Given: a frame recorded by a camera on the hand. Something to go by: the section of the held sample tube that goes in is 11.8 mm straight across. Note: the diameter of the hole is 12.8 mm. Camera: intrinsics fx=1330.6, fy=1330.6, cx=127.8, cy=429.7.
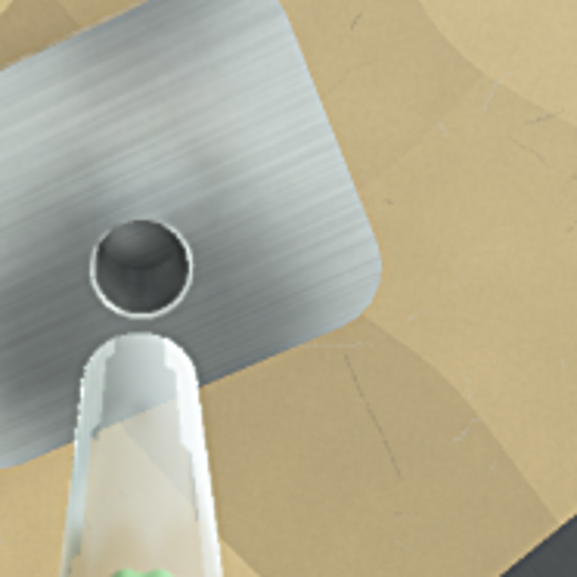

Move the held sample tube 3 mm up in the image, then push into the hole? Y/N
Yes. It's already straight, so go ahead.

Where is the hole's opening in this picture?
[141, 268]

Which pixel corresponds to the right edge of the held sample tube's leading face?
[190, 384]

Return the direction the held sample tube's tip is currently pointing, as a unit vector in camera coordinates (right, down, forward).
[0.01, -0.35, 0.94]

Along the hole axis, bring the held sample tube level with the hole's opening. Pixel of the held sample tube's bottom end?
[138, 292]
